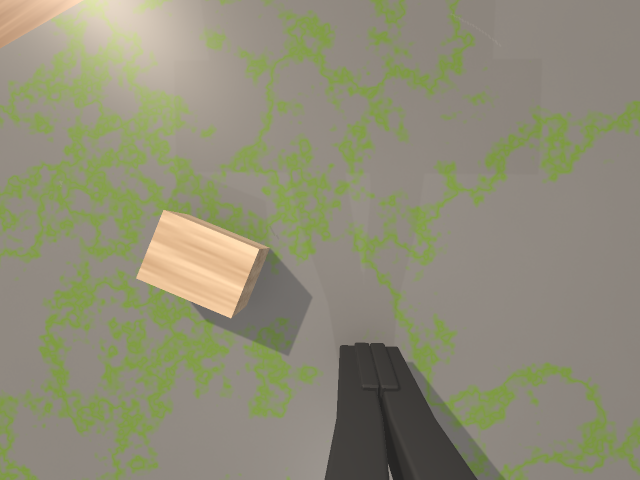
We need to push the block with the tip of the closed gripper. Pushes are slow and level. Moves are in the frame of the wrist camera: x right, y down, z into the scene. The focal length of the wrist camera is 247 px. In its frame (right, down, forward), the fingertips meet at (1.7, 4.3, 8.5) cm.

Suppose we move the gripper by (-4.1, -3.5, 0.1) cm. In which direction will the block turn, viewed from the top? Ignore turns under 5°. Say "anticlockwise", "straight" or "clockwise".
anticlockwise
